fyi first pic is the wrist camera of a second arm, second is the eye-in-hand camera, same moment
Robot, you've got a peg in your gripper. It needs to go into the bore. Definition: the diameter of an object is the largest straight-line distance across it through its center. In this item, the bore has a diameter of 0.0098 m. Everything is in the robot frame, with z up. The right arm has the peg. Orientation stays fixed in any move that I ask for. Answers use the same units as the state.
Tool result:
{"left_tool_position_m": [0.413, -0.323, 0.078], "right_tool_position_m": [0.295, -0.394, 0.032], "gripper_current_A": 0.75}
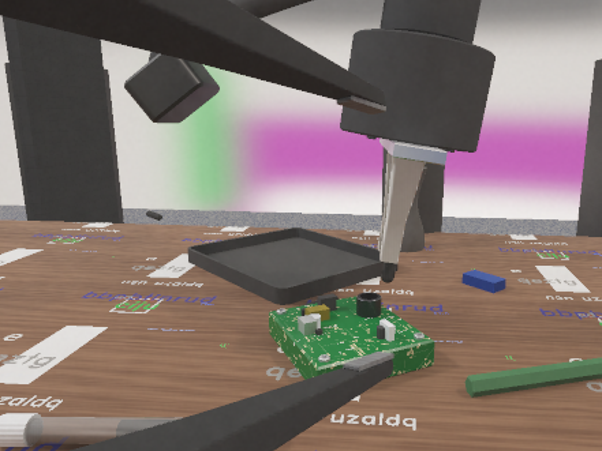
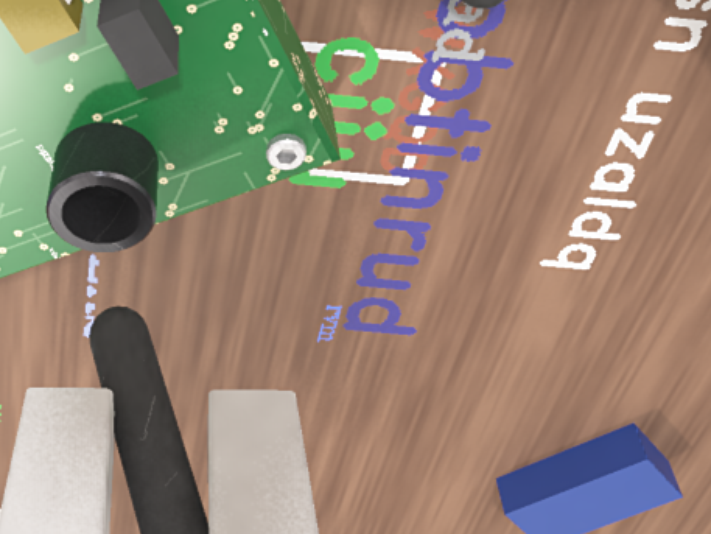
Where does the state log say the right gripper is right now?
[0.295, -0.394, 0.032]

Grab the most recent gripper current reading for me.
0.75 A

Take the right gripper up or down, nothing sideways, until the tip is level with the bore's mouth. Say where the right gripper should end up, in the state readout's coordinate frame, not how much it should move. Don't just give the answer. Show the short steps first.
Now at [0.295, -0.394, 0.032]
Move by [0.000, 0.000, -0.007]
x: 0.295 + 0.000 = 0.295
y: -0.394 + 0.000 = -0.394
z: 0.032 - 0.007 = 0.025
Final answer: [0.295, -0.394, 0.025]

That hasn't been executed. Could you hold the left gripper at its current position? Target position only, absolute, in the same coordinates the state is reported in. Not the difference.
[0.413, -0.323, 0.078]
